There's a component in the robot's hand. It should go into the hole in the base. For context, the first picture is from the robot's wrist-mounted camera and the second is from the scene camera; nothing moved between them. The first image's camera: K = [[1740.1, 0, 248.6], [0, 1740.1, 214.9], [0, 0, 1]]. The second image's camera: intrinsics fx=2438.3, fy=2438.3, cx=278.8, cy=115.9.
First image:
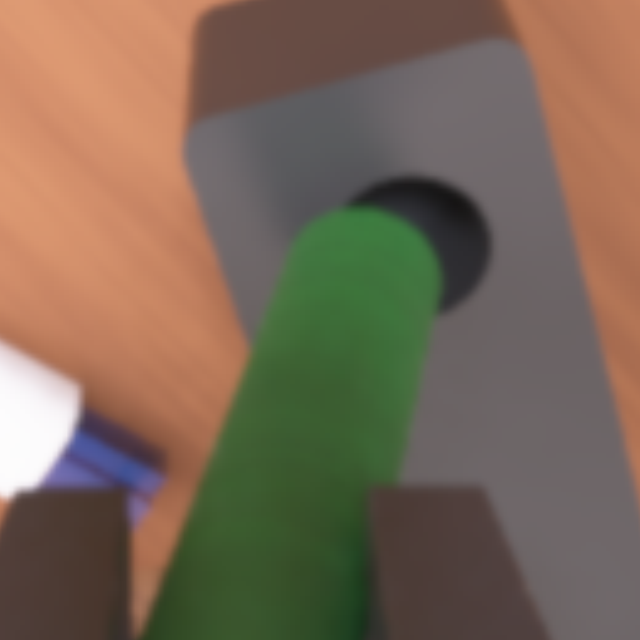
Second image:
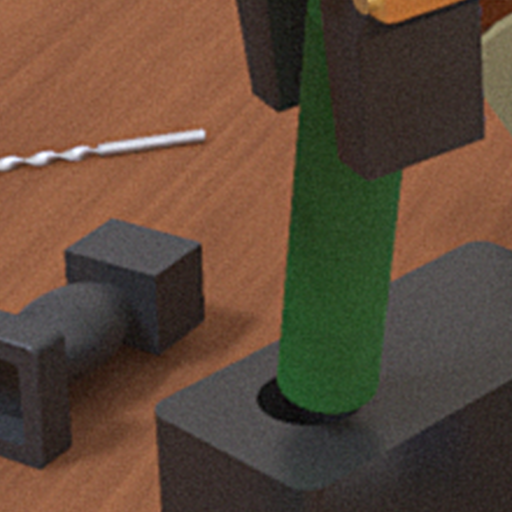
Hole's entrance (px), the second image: (310, 397)
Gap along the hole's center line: 4.2 mm
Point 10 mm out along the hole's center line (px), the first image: (418, 294)
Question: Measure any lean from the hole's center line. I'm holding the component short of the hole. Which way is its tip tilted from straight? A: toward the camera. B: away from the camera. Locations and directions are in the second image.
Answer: B
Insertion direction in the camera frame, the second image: [0.03, 0.91, 0.41]
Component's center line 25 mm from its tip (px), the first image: (327, 393)
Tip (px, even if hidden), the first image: (364, 270)
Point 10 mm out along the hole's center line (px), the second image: (309, 343)
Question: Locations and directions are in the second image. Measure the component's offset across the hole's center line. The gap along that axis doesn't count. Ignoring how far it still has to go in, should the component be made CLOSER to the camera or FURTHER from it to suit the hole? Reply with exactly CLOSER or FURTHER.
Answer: FURTHER
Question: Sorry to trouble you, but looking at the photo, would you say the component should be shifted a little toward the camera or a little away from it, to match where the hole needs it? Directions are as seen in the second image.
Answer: away
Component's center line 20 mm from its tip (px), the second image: (336, 291)
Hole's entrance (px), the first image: (410, 250)
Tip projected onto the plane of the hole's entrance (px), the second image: (327, 410)
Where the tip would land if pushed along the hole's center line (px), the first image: (362, 252)
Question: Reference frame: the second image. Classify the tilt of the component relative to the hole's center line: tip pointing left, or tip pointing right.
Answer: Left
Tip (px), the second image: (326, 388)
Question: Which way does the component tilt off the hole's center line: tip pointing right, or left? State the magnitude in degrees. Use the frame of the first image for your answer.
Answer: 11 deg right
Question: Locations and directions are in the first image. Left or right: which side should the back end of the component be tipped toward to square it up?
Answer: Right
